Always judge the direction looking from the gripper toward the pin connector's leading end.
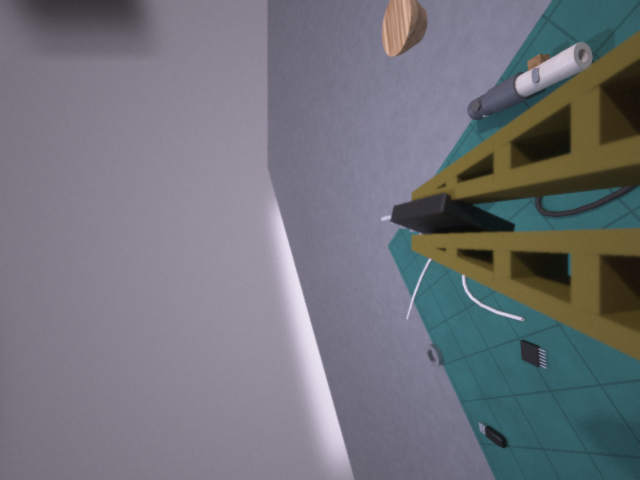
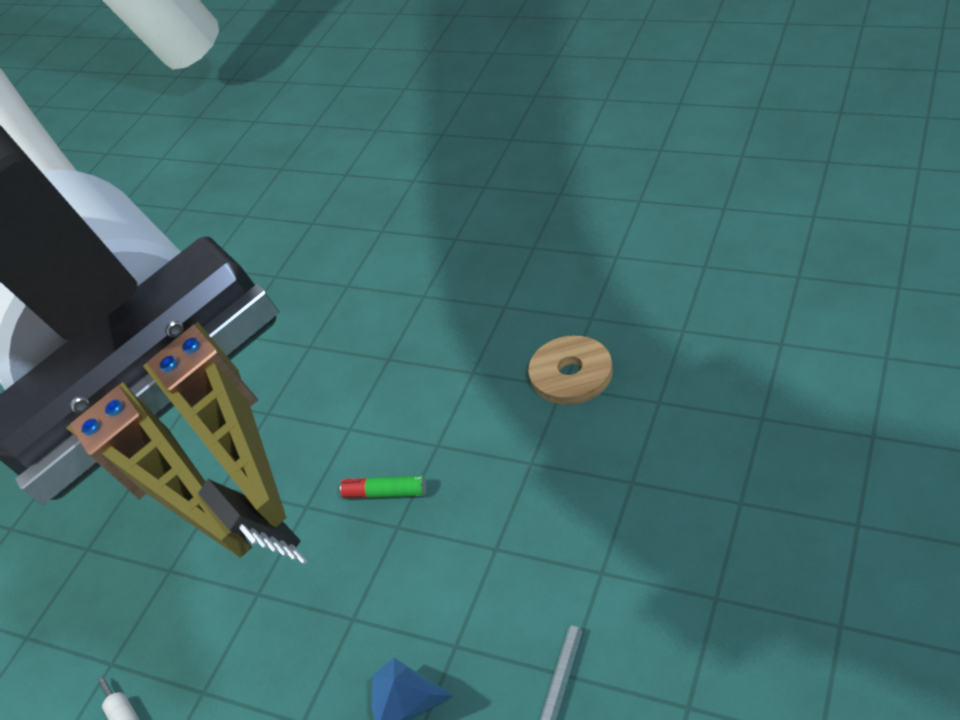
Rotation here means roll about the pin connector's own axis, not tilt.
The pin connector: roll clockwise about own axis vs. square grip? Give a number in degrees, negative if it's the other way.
17
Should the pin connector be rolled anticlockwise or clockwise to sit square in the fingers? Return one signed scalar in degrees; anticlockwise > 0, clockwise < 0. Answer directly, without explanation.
17
